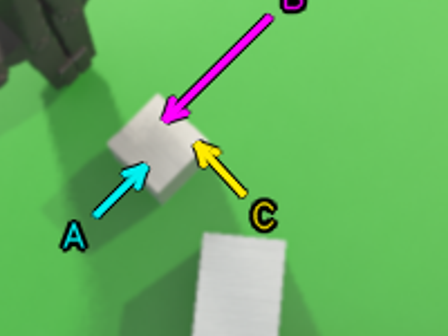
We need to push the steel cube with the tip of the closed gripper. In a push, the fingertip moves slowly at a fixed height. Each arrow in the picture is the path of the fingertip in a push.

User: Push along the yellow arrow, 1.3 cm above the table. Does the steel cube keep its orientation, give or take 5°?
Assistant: No
